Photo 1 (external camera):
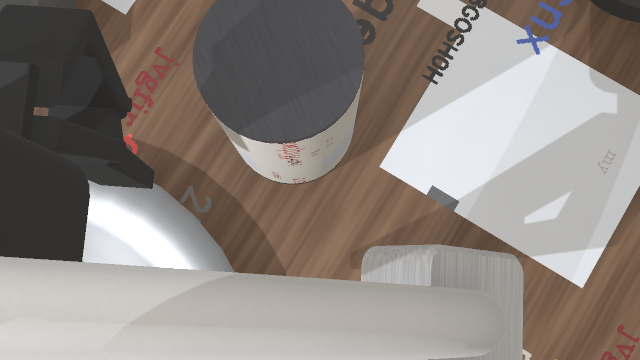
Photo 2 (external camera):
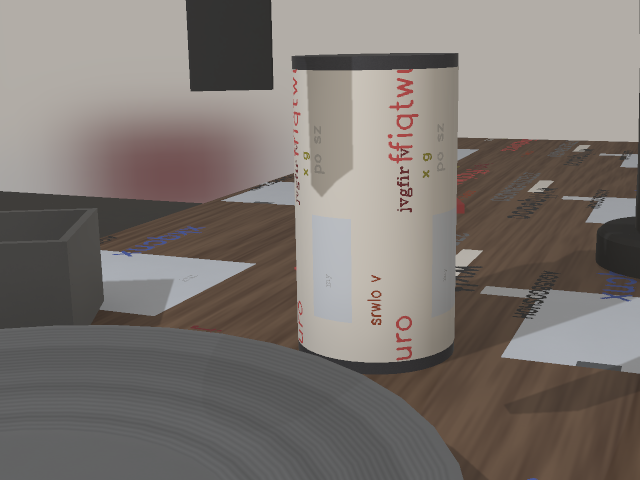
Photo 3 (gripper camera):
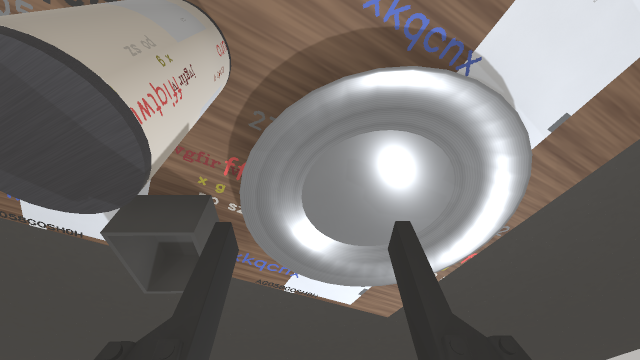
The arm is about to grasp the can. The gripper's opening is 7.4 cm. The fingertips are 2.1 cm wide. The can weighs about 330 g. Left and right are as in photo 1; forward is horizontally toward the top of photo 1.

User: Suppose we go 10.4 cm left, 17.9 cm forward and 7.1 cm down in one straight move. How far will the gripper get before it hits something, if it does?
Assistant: All the way
